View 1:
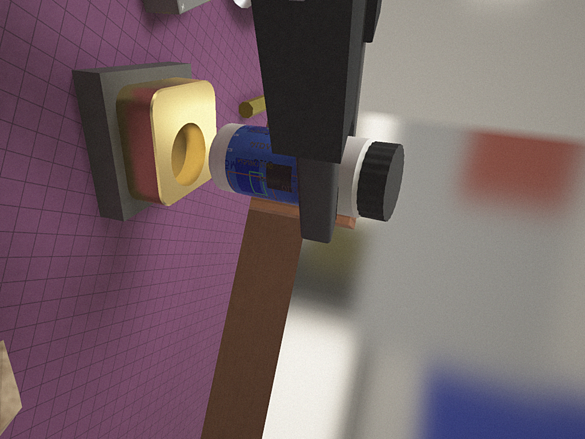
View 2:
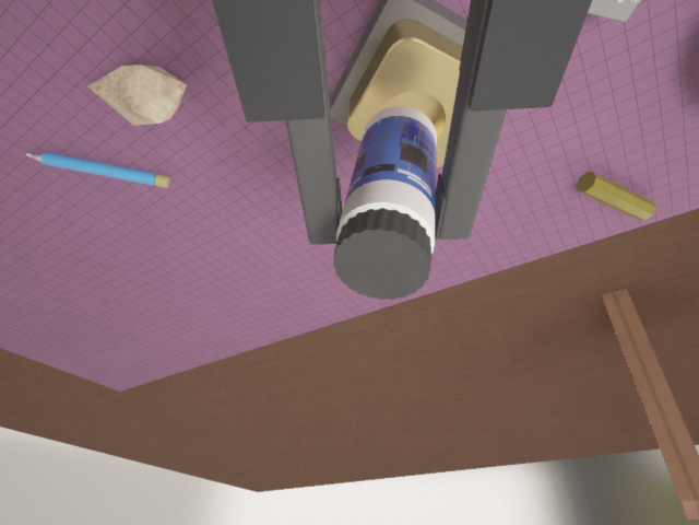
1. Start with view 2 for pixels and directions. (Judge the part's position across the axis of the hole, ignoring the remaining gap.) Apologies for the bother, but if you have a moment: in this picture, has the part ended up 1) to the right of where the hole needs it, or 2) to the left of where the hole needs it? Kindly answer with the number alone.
2
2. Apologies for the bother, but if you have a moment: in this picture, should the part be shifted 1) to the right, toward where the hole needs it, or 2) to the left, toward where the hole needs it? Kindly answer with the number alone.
1
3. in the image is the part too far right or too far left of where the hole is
too far left
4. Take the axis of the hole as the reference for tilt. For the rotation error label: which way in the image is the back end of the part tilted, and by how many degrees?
Left, 6°
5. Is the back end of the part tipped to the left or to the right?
left
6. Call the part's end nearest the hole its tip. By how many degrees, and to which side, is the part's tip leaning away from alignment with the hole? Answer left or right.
6 degrees, right
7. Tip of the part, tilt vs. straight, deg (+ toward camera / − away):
-9°
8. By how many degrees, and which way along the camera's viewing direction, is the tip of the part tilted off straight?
9° away from the camera
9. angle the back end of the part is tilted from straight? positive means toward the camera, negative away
+9°
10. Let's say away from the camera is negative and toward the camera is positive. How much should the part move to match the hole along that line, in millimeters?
-15 mm
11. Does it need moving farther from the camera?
Yes.
